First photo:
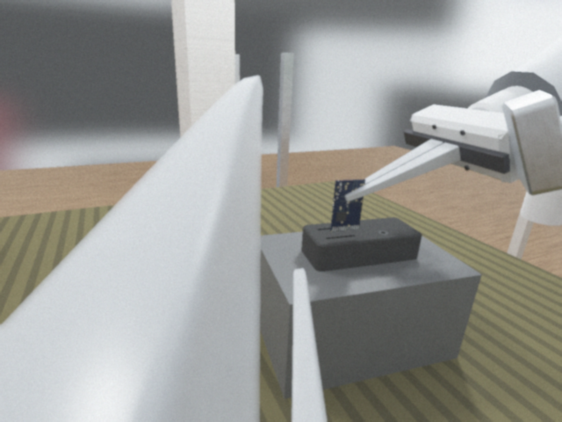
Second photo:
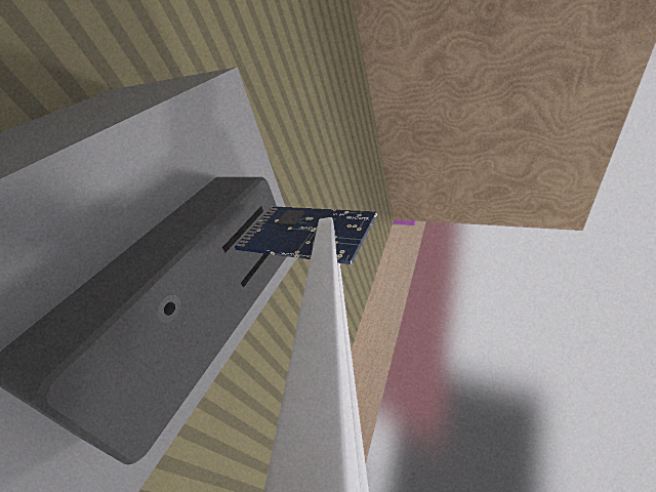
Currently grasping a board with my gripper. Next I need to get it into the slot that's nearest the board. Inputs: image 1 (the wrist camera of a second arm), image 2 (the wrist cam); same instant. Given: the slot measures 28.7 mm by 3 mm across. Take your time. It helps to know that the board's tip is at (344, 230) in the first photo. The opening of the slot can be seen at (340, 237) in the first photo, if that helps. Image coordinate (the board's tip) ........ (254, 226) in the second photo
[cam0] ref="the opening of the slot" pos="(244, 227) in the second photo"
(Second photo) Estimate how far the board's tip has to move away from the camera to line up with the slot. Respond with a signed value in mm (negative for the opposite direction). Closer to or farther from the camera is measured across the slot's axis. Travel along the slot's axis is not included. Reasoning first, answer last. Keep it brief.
The second photo: leading end at (254, 226), slot at (244, 227)
The first photo: leading end at (344, 230), slot at (340, 237)
Let g be the gap along the axis, d the offset away from the second photo's camera, and s the offset downward in the second photo
s ≈ -0.9 mm
In the second photo it looks 3.9 mm out along the axis: 0.77 g + 0.64 d = 3.9
In the first photo it looks 2.9 mm across the axis (right is positive): -0.98 d + 0.19 s = 2.9
Solving: g = 7.7 mm, d = -3.1 mm
Answer: 3.1
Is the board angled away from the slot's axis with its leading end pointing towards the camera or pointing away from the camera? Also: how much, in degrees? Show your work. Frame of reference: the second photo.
Leading end at (254, 226)
30 mm back along its center line: (323, 232)
If it were straight, that would be at (323, 232)
The difference has a component of 0.1 px away from the camera
At about 1.26 px/mm, that's 0.1 / 1.26 = 0.1 mm
Its tail end leans asin(0.1 / 30) = 0° that way
Answer: 0°
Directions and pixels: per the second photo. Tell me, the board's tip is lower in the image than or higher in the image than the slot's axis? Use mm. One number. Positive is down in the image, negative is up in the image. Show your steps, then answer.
Leading end at (254, 226), slot at (244, 227)
Gap along the axis ≈ 7.7 mm
Pushed straight in, it lands at (239, 225)
Its miss has a component of 2.2 px up in the image
Scale that way ≈ 2.46 px/mm
Offset = 2.2 / 2.46 = 0.9 mm
Answer: -0.9
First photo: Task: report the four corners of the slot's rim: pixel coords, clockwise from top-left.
(325, 237), (354, 234), (355, 236), (326, 239)
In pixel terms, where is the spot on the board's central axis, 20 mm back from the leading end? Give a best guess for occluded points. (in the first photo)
(347, 208)
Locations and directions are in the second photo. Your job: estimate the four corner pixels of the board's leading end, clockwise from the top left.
(271, 206), (272, 209), (235, 249), (233, 246)
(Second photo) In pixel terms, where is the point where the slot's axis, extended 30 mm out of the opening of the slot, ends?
(308, 233)
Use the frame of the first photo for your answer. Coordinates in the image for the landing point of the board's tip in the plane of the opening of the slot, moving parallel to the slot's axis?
(343, 238)
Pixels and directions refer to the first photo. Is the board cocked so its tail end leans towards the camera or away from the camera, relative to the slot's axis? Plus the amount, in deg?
0°
